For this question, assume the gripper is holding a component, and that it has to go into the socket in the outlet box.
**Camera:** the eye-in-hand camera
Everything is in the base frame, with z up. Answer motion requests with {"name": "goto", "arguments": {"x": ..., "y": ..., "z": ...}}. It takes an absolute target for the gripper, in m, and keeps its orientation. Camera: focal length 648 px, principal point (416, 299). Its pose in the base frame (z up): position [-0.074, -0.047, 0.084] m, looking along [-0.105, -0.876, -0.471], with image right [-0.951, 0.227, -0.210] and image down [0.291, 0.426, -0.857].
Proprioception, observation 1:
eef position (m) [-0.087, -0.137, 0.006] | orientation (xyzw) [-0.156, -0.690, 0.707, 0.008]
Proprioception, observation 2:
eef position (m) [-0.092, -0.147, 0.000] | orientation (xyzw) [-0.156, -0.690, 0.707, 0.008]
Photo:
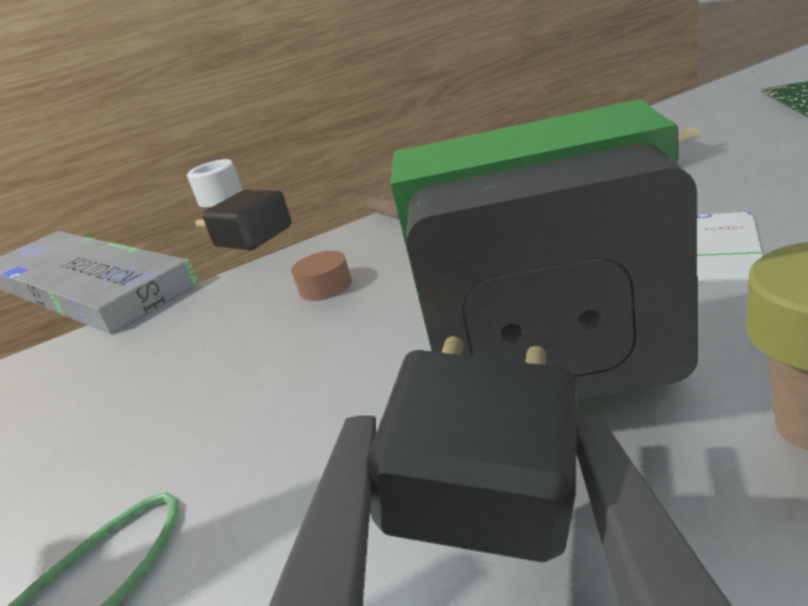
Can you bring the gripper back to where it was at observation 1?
{"name": "goto", "arguments": {"x": -0.087, "y": -0.137, "z": 0.006}}

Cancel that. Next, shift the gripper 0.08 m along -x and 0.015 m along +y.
{"name": "goto", "arguments": {"x": -0.172, "y": -0.132, "z": 0.000}}
